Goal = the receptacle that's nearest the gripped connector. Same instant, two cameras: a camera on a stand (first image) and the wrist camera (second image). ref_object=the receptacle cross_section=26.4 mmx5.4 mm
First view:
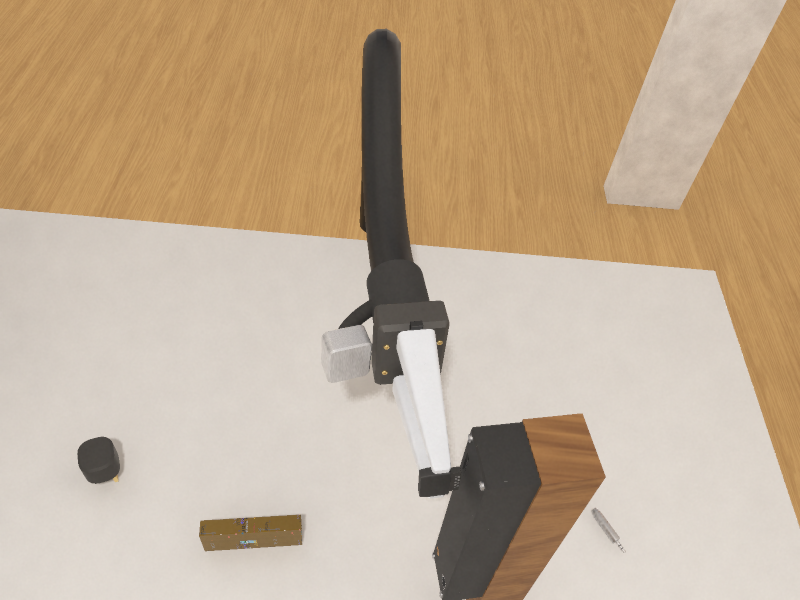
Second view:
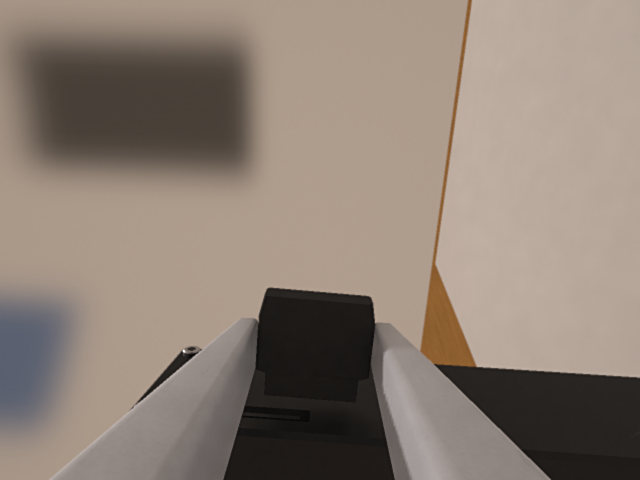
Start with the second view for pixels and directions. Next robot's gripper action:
Tilt the gripped connector's tail end 3.0° left, pivoting on its leading end. Turn it 3.7° clockwise, as seen from its tail end. Move the gripped connector 13.1 mm left and 2.9 mm towards the camera. Then slide it straight in.
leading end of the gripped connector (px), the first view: (459, 478)
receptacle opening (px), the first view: (465, 463)
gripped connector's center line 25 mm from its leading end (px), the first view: (425, 482)
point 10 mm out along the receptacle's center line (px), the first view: (452, 465)
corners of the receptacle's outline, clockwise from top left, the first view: (467, 451), (469, 458), (463, 475), (462, 468)
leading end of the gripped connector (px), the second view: (310, 394)
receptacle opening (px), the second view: (262, 412)
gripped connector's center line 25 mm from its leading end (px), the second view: (317, 311)
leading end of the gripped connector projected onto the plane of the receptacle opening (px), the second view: (309, 406)
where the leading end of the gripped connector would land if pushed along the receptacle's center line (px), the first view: (464, 477)

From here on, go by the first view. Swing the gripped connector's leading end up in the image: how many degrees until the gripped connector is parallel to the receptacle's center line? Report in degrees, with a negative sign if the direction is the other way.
-1.3

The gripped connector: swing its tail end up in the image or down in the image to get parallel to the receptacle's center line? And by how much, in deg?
up, 1.3°
